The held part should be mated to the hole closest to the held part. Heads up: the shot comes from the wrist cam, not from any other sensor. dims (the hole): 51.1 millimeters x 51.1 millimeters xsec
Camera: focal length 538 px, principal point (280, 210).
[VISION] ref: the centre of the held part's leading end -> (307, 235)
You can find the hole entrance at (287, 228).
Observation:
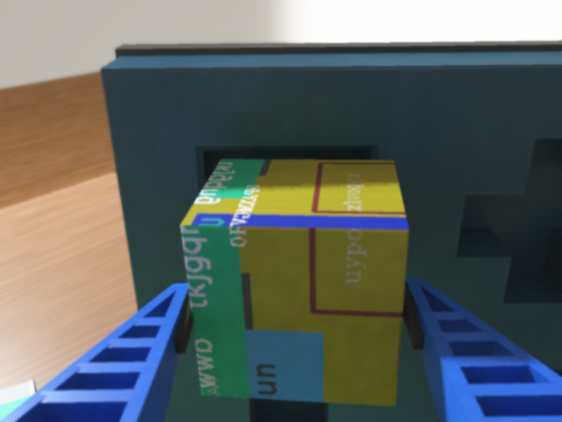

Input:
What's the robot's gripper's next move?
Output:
Swing the held part's rear end 6° right, pivoting on its leading end. Move the held part 6.2 mm left. Then guide it straight in.

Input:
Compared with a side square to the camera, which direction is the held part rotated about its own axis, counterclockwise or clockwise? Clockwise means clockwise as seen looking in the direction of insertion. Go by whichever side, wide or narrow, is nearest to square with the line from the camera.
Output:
counterclockwise

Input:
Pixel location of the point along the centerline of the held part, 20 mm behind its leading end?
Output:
(302, 268)

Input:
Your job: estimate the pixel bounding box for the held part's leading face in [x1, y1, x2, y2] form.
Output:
[223, 160, 391, 303]

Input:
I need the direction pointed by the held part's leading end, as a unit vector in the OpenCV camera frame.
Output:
[0.11, -0.43, 0.90]

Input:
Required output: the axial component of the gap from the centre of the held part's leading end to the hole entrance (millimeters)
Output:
4.8

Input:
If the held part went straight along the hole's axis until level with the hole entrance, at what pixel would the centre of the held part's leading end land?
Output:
(306, 228)

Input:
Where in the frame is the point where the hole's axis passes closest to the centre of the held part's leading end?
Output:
(287, 235)

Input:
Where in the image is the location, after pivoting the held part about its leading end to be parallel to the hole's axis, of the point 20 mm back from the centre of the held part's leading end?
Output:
(309, 269)
